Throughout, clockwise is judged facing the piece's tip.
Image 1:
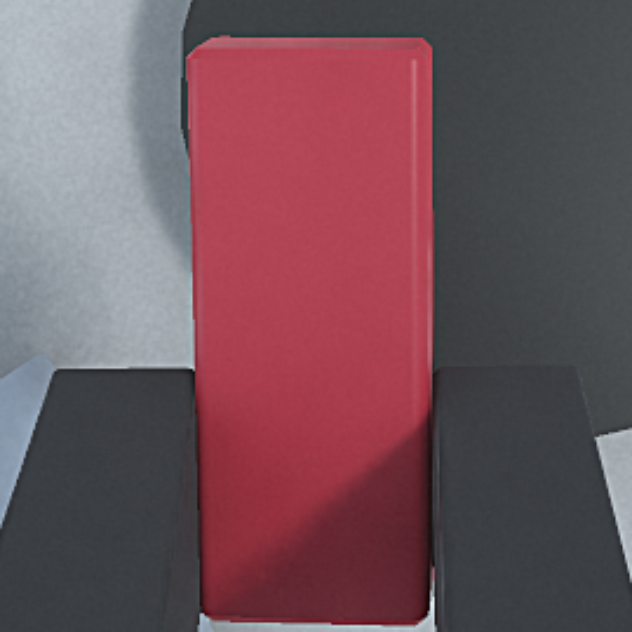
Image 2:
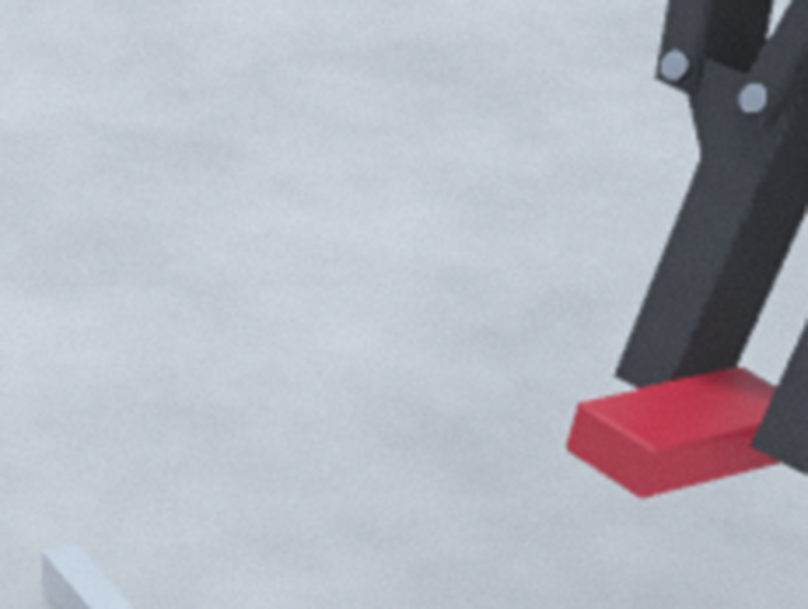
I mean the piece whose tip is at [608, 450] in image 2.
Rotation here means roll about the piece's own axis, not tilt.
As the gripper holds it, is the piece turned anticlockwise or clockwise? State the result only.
Clockwise
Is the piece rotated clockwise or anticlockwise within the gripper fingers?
Clockwise
